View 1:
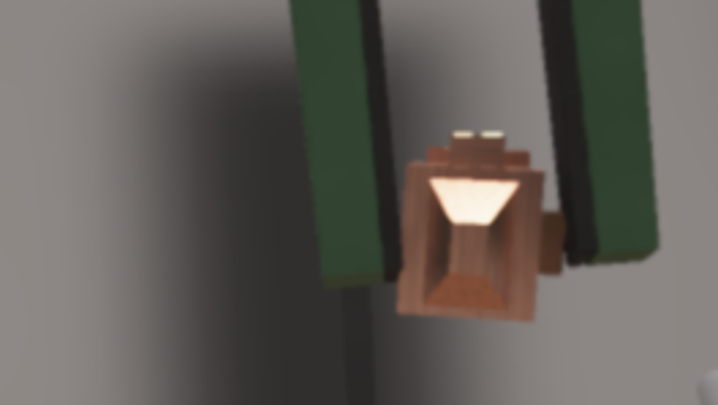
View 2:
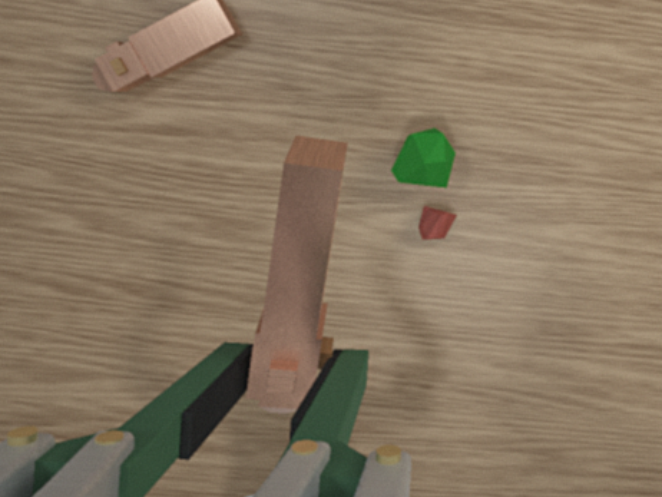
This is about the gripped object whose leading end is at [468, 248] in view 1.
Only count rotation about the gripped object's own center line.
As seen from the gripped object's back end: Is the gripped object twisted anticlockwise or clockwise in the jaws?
anticlockwise
